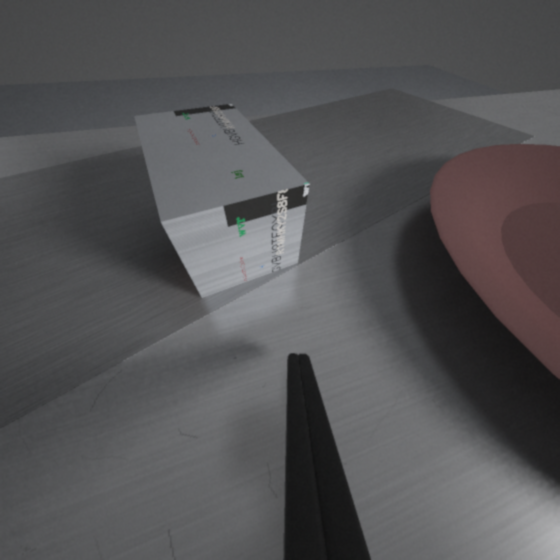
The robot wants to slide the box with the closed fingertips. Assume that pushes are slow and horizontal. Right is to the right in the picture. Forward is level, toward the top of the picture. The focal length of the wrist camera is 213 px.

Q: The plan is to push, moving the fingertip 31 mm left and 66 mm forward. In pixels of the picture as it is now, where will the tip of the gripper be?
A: (240, 244)

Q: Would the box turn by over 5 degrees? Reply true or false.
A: false
